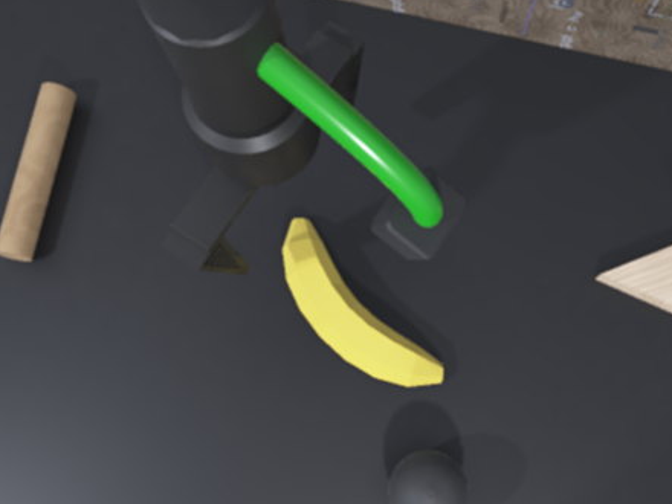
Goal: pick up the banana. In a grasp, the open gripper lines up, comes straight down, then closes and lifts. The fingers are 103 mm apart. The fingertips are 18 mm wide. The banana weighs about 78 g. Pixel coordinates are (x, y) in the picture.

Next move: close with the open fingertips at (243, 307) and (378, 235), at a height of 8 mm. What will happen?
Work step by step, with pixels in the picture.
Way in: clear.
The fingers overlap it by 20 mm from their tips.
Width at the pads: 32 mm
Once gripped, the pads press on it head-on.
Weight: about 78 g
Center of mass: (346, 313), 39 mm horizontally from the middle of where it's gripped
The pads can hold that.
Answer: It's held firmly, and lifts cleanly.
